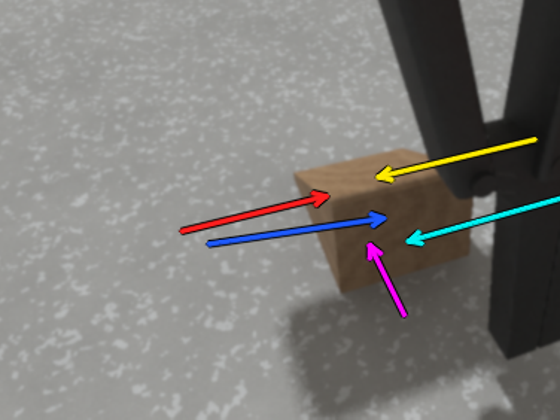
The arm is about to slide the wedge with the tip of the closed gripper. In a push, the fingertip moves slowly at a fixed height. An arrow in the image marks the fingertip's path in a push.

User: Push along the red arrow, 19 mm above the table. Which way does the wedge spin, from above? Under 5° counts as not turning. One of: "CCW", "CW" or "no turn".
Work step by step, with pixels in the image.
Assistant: The push goes from [182, 231] to [326, 196].
In the image, it goes mostly right.
The center of mass is at [382, 202]. Projected to the push's height, it's at [382, 182].
The push's line passes through the center of mass.
Pushing right, through the center of mass, slides it with almost no turn.
Answer: no turn
